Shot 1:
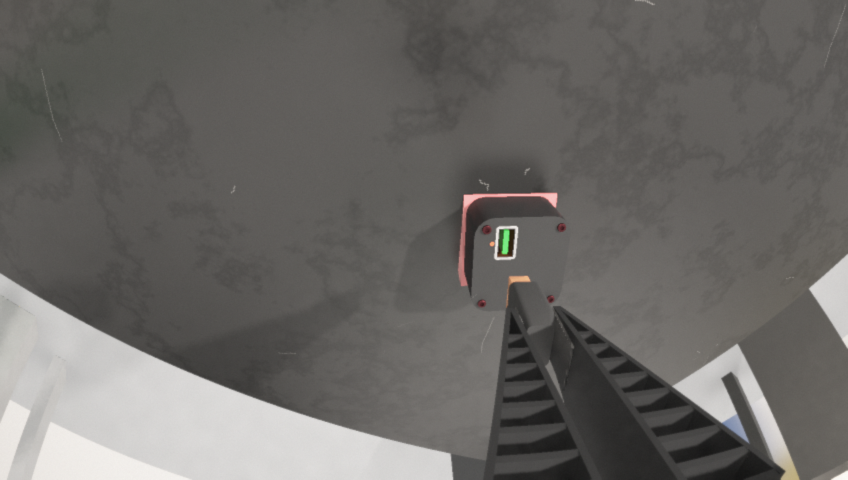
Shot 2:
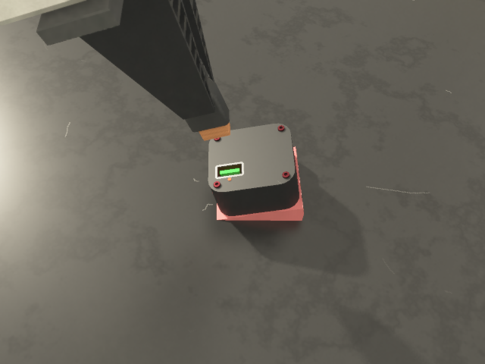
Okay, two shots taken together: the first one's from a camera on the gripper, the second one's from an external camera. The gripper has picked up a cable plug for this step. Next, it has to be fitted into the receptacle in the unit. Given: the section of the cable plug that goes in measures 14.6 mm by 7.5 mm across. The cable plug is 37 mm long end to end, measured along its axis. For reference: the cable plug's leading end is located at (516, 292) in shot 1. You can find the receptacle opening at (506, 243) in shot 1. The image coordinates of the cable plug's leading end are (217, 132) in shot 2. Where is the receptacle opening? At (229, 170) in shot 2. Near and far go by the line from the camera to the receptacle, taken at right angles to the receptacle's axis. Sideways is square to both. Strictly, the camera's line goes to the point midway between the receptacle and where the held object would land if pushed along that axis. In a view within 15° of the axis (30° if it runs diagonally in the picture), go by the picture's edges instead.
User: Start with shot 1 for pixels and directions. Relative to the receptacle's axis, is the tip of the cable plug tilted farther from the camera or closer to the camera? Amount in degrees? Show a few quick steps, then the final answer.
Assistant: If it were straight, the cable plug would be seen about 37° from end-on
It's seen about 30° from end-on
Its tail end leans 37 - 30 = 7° closer to the camera, so its tip points farther from the camera
Answer: Farther, 7°

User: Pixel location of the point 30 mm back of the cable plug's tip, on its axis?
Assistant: (533, 335)

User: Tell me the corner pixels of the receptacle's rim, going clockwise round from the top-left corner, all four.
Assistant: (498, 228), (515, 228), (513, 256), (496, 257)

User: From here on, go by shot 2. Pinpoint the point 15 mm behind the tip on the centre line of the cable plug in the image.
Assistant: (207, 114)

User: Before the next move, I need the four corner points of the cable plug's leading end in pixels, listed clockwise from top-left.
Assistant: (204, 130), (230, 124), (230, 135), (204, 141)

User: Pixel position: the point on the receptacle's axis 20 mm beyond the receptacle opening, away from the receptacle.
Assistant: (221, 149)

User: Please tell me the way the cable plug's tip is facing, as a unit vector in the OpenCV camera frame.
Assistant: [0.29, 0.51, 0.81]

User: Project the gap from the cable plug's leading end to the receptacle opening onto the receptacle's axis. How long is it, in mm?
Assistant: 38.5 mm

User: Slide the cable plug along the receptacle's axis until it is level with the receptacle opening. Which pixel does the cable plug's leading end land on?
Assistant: (232, 175)

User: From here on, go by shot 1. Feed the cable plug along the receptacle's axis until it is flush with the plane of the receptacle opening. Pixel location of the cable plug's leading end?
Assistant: (496, 246)
